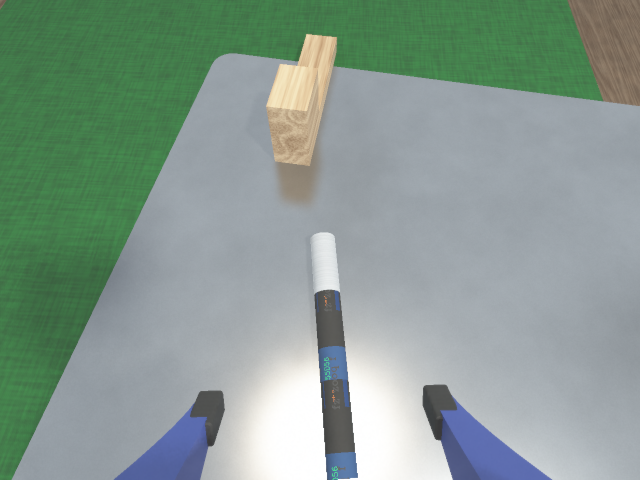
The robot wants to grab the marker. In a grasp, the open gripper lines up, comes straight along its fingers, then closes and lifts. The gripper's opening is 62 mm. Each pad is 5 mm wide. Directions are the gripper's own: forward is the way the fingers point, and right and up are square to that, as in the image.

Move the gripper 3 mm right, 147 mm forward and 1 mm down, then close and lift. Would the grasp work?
Yes.

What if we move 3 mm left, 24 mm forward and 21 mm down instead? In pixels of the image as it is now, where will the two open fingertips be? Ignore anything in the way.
[234, 406] and [397, 402]
